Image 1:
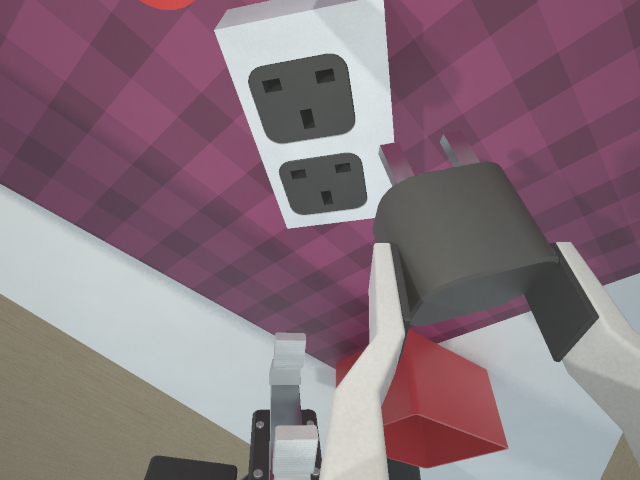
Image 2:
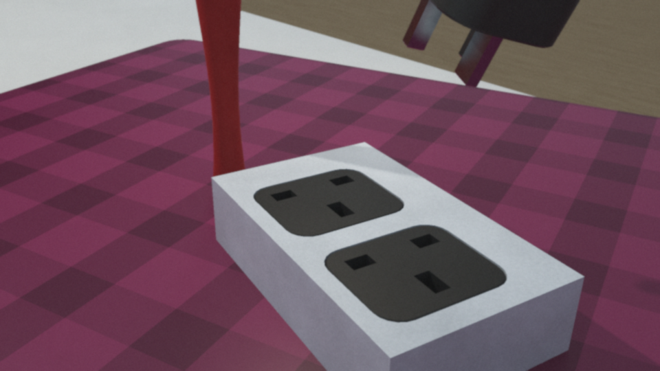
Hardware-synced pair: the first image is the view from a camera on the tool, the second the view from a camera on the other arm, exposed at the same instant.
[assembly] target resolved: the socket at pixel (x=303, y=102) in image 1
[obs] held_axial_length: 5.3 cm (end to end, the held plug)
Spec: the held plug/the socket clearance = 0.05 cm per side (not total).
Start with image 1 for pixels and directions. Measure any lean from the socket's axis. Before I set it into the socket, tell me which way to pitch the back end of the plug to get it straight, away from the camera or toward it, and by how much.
Toward the camera by 16°

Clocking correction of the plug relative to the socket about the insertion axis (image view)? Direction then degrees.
CCW 11 deg

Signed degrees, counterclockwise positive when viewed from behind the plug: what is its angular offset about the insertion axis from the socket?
-11

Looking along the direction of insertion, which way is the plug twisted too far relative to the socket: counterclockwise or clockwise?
clockwise

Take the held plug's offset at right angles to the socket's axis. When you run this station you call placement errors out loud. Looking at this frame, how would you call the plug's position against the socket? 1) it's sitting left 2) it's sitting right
2

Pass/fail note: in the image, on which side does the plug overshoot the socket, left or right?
Right

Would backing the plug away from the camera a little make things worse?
Yes

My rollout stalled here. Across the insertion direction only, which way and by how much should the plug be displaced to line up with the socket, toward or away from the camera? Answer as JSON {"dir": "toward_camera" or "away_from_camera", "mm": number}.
{"dir": "toward_camera", "mm": 5}

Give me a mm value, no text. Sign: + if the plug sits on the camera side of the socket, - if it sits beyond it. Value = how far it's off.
-5

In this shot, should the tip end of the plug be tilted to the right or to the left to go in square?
It should be tilted to the right.

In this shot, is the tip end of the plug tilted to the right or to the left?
It's tilted to the left.
